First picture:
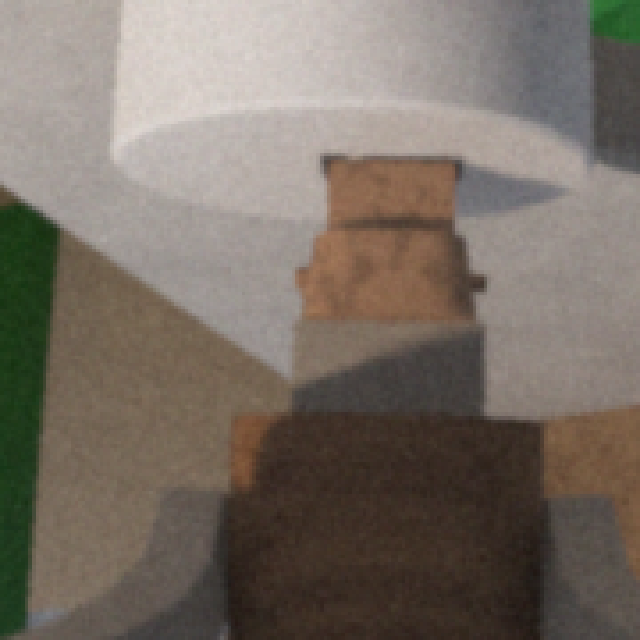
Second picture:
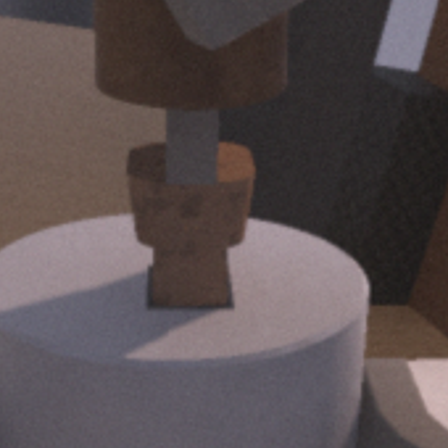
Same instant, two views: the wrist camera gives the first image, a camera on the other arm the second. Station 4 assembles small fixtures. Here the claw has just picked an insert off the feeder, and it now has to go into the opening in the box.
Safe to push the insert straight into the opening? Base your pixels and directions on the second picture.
Yes. It's lined up and straight, so slide it straight in.
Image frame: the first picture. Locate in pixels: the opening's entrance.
(391, 169)
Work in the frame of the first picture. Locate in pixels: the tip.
(391, 170)
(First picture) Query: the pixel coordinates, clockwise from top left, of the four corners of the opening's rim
(319, 155), (464, 157), (459, 182), (323, 180)
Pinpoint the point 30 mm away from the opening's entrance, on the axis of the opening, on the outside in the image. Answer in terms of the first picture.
(387, 421)
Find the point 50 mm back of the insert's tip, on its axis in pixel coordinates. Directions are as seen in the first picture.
(384, 595)
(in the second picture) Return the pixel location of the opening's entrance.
(189, 286)
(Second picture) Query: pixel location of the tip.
(189, 285)
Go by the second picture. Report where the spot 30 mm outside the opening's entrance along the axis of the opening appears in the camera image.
(190, 80)
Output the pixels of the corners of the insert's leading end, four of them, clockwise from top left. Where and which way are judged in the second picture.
(156, 267), (220, 267), (225, 304), (155, 305)
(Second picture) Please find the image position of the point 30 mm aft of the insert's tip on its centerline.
(190, 79)
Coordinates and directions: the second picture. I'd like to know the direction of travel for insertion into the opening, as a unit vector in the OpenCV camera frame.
[0.00, 0.97, 0.23]
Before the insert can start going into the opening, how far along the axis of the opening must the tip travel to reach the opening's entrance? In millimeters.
0.1 mm
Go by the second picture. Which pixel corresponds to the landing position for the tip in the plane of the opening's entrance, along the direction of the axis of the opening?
(189, 286)
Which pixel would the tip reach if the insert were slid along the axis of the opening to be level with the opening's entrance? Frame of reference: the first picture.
(391, 169)
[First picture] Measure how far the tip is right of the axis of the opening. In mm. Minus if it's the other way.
0.0
